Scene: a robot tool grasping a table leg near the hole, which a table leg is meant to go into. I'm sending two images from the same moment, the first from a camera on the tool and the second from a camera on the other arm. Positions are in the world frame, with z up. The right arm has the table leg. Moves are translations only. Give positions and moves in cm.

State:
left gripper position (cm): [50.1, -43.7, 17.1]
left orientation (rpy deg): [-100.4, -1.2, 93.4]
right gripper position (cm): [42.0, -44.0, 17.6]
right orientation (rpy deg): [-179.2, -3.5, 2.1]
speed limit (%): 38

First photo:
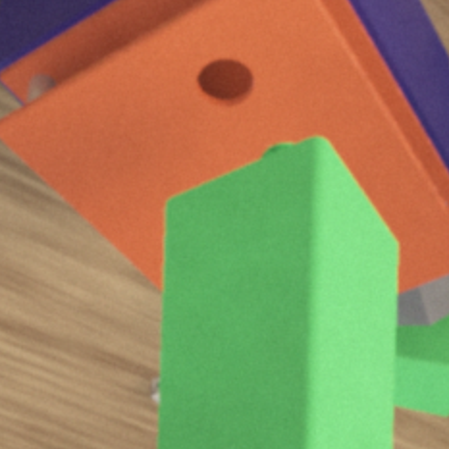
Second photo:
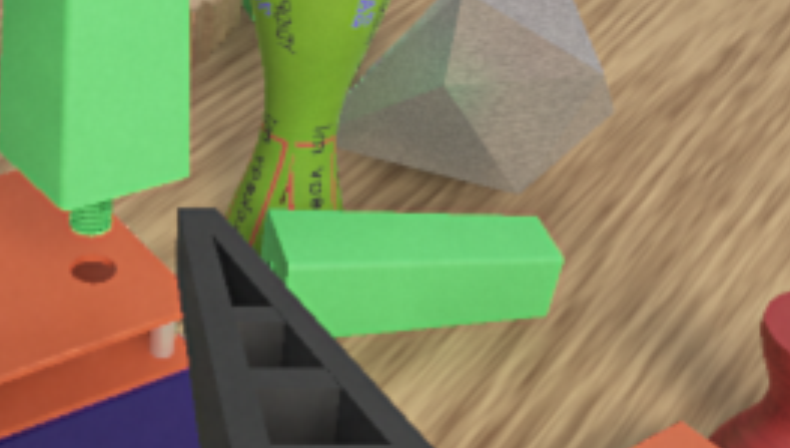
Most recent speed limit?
38%

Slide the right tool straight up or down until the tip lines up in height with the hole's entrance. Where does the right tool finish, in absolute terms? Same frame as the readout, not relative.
[42.0, -44.0, 15.9]
